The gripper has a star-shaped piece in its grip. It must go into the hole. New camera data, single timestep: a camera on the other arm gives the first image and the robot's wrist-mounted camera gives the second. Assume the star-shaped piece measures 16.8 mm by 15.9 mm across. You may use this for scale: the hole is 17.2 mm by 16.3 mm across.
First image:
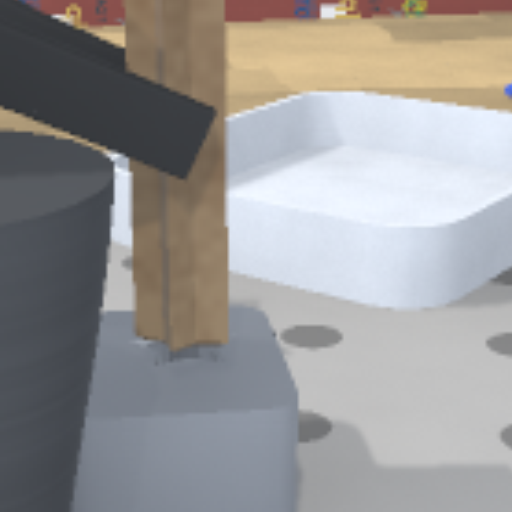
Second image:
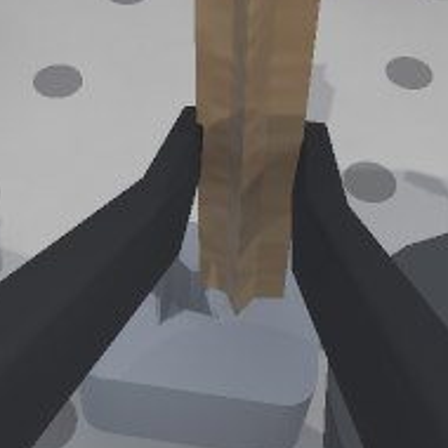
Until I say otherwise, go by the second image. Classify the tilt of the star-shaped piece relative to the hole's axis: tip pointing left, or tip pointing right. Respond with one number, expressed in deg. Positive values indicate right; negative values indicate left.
+3

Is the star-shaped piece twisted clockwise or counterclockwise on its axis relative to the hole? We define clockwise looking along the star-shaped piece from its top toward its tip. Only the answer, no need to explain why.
counterclockwise

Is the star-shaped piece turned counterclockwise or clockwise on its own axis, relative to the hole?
counterclockwise

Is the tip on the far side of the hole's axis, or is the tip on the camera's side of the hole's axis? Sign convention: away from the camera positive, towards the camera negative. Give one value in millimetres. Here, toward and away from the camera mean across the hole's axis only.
-2

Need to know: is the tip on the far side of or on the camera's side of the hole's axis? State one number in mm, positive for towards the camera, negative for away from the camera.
+2

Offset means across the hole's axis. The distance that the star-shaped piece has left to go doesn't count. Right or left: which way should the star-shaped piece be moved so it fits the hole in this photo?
left

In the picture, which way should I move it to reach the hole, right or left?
left
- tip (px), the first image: (186, 338)
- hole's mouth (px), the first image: (186, 344)
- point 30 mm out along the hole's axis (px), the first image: (183, 189)
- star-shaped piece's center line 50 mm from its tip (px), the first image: (180, 50)
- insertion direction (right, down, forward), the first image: [0.02, 0.93, 0.37]
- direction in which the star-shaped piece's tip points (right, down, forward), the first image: [0.02, 0.95, 0.32]
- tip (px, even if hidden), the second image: (243, 281)
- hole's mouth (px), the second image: (181, 285)
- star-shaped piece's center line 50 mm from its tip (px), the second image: (253, 99)
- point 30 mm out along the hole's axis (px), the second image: (185, 194)
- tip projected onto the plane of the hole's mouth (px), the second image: (240, 299)
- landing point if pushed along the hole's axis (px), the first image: (186, 372)
